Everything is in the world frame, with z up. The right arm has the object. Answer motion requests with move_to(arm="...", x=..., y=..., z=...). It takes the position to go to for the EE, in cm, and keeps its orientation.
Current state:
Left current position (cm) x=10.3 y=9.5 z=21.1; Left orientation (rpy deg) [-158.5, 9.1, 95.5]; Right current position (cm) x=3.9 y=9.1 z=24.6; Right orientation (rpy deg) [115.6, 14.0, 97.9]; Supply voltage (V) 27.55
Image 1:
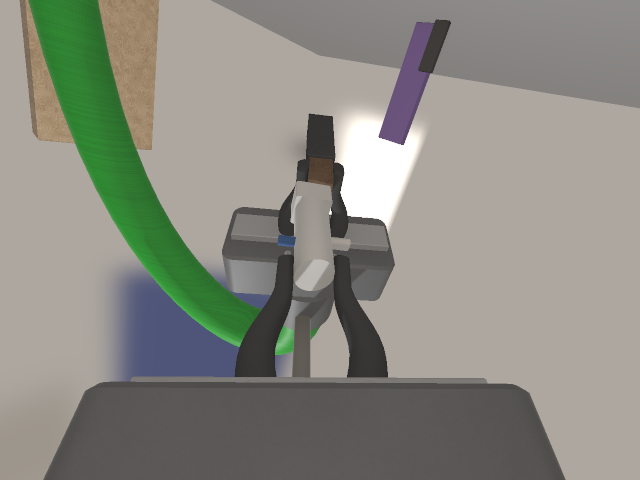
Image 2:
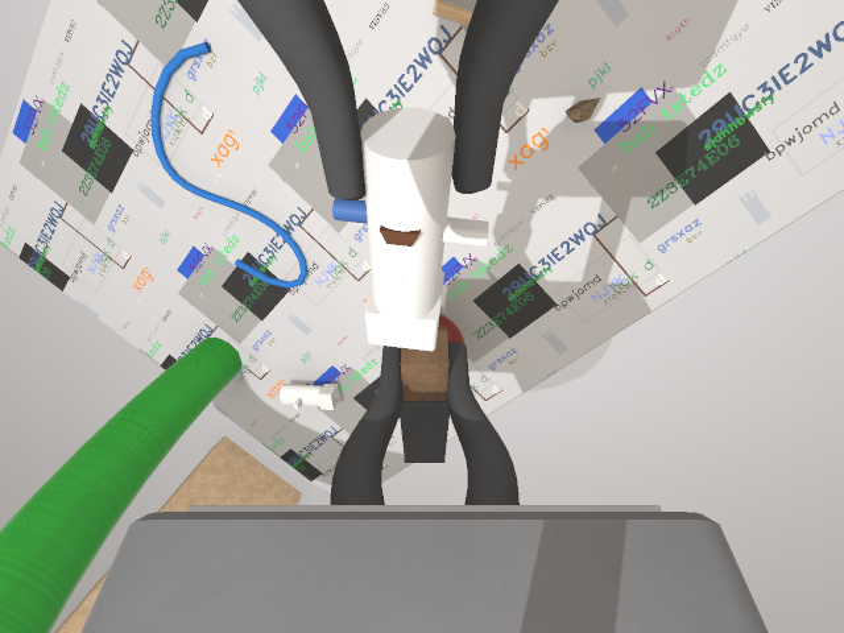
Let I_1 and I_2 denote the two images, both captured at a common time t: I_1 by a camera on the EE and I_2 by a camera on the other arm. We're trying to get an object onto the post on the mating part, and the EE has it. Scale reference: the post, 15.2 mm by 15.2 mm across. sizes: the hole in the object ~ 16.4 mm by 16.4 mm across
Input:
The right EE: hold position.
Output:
move_to(arm="right", x=3.9, y=9.1, z=24.6)
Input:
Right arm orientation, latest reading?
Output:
[115.6, 14.0, 97.9]
